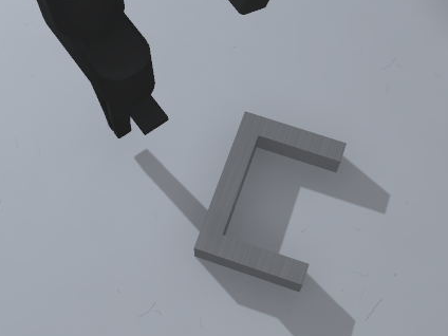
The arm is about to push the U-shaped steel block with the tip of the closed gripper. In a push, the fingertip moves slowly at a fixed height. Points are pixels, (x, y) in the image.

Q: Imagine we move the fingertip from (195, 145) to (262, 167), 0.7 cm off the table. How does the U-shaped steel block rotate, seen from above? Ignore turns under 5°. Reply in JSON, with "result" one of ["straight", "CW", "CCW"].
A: {"result": "CW"}
